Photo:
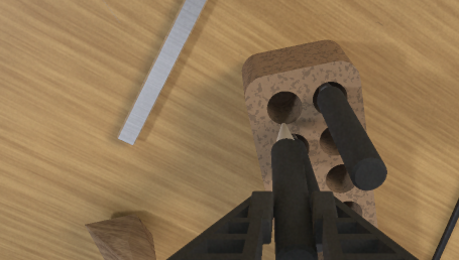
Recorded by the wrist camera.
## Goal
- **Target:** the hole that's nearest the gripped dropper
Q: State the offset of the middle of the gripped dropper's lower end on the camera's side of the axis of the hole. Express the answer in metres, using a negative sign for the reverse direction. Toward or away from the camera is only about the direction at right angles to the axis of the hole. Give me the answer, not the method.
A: -0.0053

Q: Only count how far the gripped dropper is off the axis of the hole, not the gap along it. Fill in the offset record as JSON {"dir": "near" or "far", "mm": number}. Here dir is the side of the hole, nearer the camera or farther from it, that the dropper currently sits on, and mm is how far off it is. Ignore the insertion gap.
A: {"dir": "far", "mm": 5.3}

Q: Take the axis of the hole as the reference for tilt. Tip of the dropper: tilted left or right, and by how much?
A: Right by 3.6°

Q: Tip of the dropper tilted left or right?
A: Right

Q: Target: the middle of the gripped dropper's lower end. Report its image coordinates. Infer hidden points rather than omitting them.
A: (283, 124)

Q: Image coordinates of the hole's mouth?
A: (284, 108)

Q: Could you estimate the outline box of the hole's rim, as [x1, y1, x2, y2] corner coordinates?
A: [267, 91, 302, 124]

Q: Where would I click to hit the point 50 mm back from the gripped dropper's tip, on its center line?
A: (289, 183)

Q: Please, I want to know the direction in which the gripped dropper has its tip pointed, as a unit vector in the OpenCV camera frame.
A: [-0.05, -0.48, 0.87]

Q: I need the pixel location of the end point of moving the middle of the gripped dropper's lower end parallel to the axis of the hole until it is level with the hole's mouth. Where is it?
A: (282, 121)

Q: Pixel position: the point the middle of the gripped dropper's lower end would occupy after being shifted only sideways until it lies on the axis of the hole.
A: (285, 111)
